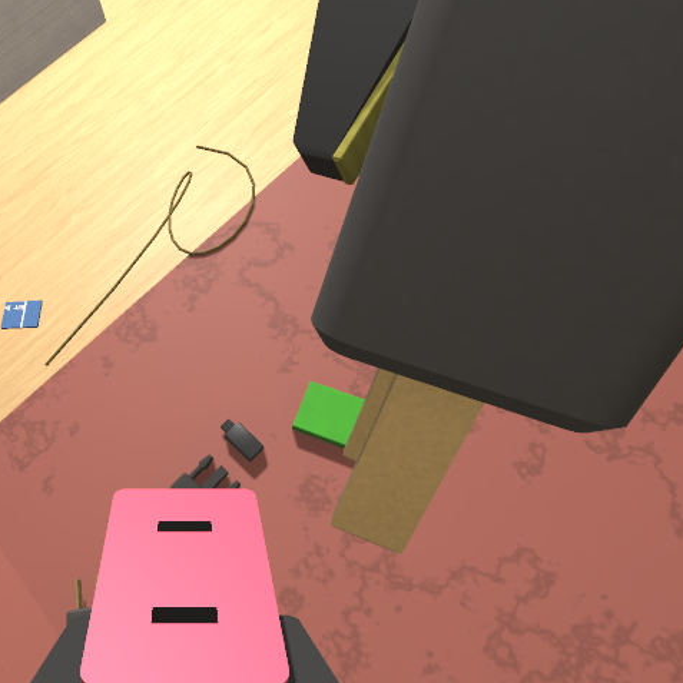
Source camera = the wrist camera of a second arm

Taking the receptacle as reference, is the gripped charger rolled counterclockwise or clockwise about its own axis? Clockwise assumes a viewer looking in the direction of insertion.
clockwise
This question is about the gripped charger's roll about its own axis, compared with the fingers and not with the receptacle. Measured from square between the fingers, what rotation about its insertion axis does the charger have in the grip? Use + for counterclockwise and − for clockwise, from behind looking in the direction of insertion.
26°
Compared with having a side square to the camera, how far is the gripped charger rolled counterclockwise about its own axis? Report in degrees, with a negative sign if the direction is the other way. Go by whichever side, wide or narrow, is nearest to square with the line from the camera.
11
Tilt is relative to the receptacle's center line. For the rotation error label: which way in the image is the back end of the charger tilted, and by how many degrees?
Right, 12°
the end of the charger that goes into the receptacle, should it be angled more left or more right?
right
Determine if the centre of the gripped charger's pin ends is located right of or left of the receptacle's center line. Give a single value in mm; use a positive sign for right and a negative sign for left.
18
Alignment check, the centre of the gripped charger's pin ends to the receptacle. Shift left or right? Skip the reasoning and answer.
left
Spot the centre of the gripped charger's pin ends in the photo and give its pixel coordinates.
[367, 497]
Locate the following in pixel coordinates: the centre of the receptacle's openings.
[184, 566]
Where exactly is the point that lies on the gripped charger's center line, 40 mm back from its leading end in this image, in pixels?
[587, 34]
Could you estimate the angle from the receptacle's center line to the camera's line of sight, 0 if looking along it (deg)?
43°
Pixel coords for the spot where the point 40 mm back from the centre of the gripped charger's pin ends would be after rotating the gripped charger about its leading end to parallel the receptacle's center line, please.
[464, 20]
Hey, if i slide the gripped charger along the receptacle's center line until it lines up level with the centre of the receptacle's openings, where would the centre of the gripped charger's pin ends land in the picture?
[351, 576]
